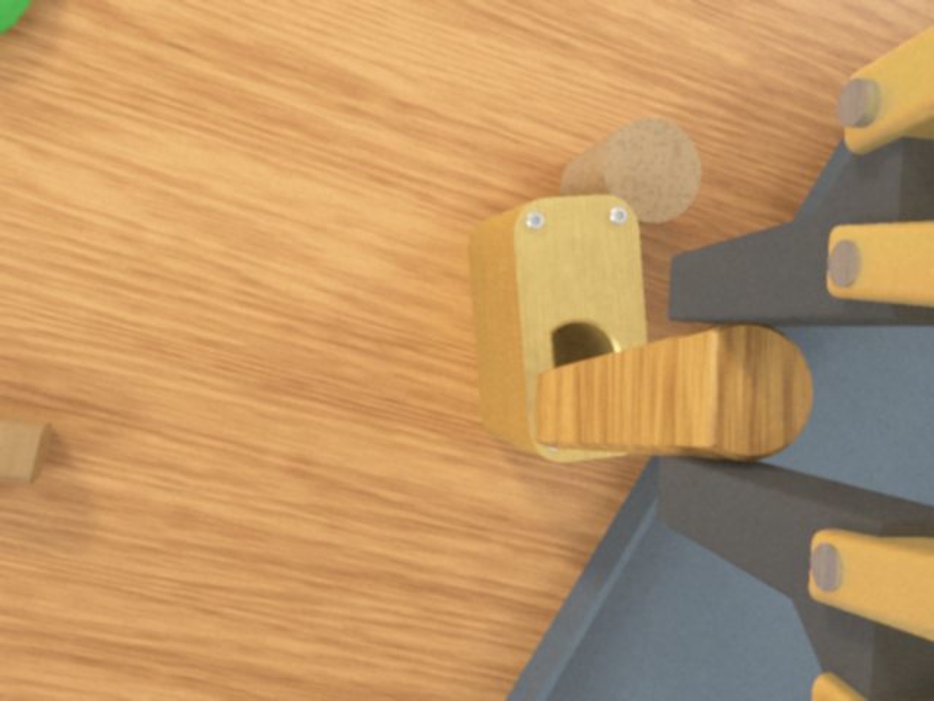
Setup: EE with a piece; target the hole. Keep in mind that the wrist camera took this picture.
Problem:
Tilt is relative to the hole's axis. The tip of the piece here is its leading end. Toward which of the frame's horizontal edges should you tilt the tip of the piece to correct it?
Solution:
Toward the top edge
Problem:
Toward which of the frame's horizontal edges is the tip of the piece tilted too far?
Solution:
Toward the bottom edge
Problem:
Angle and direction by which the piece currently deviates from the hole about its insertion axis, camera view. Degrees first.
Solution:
7.9° clockwise
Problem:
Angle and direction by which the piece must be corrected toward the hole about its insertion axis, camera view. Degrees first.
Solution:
7.9° counterclockwise
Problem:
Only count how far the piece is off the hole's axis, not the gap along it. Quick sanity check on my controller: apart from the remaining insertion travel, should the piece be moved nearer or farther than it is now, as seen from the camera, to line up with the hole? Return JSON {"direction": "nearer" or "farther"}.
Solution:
{"direction": "farther"}
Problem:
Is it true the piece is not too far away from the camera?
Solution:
Yes
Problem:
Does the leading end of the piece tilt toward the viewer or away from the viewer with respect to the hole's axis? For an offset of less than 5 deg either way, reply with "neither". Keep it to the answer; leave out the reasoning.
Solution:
away
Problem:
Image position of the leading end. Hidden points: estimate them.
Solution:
[556, 408]
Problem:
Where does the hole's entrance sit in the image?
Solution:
[580, 362]
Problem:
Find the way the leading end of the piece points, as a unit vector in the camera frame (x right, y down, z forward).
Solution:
[-0.15, 0.08, 0.99]
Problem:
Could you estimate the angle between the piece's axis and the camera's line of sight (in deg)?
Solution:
13.9
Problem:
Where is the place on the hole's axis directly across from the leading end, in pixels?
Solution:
[609, 365]
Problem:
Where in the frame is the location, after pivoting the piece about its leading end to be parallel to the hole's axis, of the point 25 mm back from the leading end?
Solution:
[597, 418]
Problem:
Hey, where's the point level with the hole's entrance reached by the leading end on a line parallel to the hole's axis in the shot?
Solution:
[530, 402]
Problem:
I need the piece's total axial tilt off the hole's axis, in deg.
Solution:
8.1
